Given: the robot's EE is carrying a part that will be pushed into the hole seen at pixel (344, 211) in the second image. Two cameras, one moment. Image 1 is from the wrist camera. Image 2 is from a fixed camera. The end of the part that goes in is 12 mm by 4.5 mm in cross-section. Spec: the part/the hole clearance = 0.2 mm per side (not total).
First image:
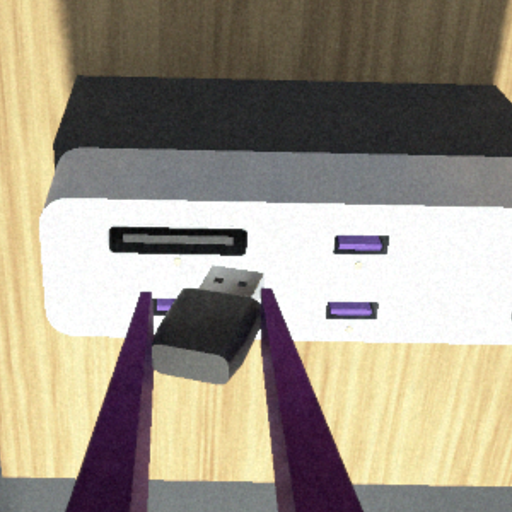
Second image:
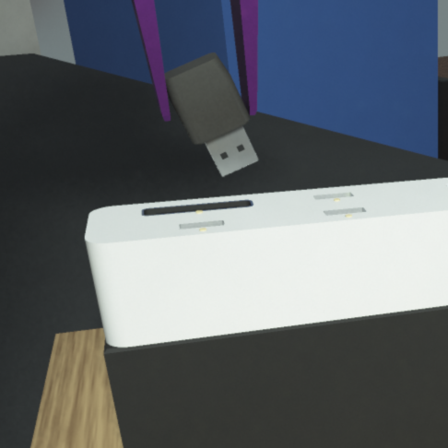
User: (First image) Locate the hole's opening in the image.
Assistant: (351, 310)
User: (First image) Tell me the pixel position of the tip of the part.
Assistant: (238, 276)
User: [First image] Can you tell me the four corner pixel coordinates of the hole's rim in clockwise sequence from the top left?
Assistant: (326, 301), (379, 302), (376, 320), (324, 319)
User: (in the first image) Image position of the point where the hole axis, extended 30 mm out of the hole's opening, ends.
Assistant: (372, 382)
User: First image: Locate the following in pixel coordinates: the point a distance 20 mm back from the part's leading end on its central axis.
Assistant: (208, 330)
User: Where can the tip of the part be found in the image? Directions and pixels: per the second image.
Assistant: (239, 166)
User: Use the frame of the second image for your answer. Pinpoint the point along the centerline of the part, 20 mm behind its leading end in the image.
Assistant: (208, 104)
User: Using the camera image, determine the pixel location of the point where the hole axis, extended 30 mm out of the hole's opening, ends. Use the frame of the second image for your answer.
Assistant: (339, 108)
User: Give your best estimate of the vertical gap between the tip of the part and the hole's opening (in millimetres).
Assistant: 12.1
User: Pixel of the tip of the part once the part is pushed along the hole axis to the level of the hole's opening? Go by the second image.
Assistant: (243, 205)
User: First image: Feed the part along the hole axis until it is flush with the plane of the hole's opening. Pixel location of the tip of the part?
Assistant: (236, 251)
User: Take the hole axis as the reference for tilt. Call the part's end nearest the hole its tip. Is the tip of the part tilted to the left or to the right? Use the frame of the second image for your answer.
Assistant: The tip is tilted to the right.
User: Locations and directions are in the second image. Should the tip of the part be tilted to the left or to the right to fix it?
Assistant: The tip should be tilted to the left.
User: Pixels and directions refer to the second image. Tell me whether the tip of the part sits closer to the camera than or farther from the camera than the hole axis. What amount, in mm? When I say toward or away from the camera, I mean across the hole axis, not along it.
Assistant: 11.0 mm farther
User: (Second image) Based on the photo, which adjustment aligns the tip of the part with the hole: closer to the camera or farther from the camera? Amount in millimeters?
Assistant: 11.0 mm closer
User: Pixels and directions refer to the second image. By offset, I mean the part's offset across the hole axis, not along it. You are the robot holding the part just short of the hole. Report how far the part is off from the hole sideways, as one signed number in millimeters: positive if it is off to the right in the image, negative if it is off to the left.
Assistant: -30.1 mm
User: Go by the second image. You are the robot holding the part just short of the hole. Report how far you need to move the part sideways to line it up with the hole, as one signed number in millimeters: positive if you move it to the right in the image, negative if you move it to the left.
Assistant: +30.1 mm
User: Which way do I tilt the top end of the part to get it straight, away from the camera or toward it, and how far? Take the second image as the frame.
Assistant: Away from the camera, 10 degrees
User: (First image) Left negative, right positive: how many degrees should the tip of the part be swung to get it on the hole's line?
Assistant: -21°
